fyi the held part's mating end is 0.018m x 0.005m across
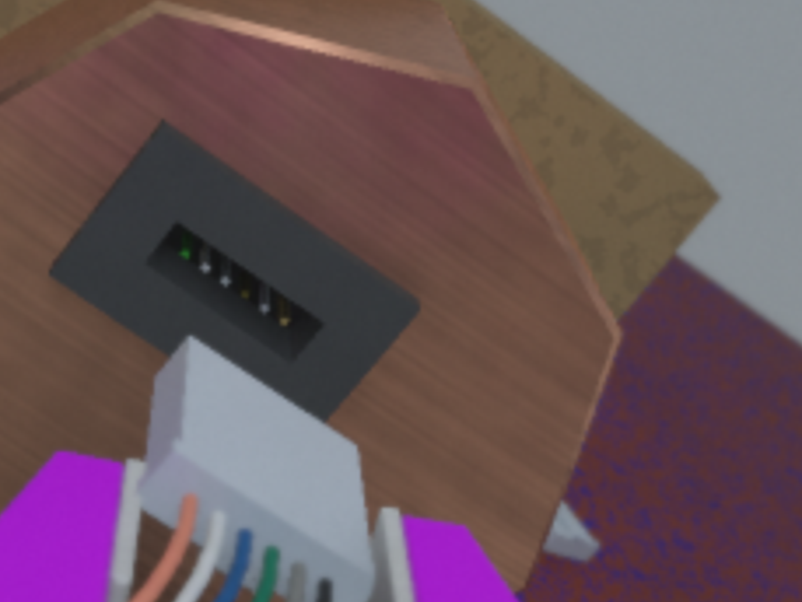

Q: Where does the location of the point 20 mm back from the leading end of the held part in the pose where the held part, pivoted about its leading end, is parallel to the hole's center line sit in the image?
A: [257, 527]

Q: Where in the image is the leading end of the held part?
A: [257, 410]

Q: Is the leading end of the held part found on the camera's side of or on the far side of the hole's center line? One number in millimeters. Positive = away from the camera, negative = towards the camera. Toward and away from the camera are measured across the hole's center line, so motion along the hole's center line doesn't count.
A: 0

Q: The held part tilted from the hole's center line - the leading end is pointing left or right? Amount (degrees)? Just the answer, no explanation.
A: 0°

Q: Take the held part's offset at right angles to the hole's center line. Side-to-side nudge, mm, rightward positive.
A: -2 mm

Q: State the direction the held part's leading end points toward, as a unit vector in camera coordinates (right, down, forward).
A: [-0.02, -0.23, 0.97]

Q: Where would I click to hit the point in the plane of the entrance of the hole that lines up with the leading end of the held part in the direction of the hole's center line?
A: [256, 292]

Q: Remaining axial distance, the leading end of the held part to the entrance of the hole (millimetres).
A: 27 mm

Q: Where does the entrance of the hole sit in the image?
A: [235, 293]

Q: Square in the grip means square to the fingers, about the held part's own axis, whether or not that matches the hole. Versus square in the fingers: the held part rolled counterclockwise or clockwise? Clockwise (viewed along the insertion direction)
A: clockwise
